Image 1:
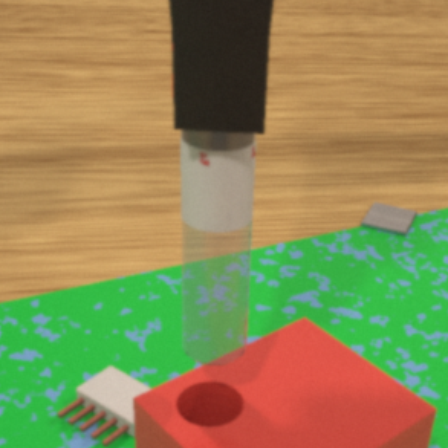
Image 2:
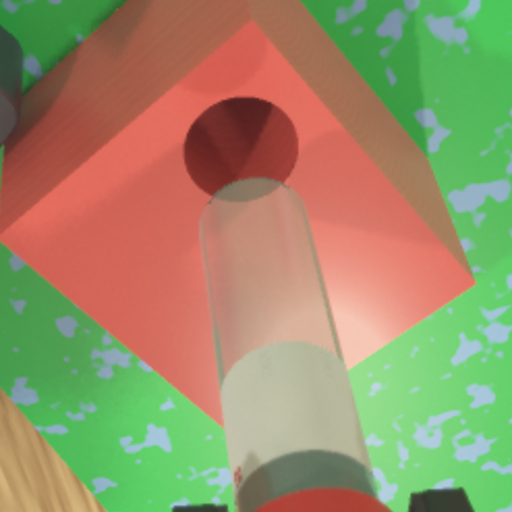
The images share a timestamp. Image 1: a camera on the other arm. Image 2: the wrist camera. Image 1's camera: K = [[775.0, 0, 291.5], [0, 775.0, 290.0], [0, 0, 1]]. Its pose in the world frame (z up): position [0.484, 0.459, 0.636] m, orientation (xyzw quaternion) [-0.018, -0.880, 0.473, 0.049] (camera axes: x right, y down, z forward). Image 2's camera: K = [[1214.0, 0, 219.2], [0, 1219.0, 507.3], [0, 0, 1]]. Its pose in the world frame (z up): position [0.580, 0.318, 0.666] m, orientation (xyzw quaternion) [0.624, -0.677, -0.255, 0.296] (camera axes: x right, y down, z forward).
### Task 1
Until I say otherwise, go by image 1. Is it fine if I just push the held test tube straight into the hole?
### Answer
Not yet. Move the held test tube 1 mm to the left. Then guide it straight in.
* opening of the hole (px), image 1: (210, 403)
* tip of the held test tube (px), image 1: (214, 347)
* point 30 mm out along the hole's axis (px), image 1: (211, 309)
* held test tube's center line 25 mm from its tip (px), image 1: (216, 261)
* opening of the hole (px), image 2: (241, 151)
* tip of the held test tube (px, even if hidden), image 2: (253, 223)
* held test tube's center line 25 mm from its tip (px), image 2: (273, 331)
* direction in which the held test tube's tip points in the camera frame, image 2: [-0.09, -0.71, 0.69]
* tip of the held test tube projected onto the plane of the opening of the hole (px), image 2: (240, 156)
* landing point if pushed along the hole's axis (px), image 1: (213, 403)

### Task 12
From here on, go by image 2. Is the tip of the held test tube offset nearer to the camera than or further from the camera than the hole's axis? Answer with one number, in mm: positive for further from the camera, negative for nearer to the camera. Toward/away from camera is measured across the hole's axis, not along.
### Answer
+1
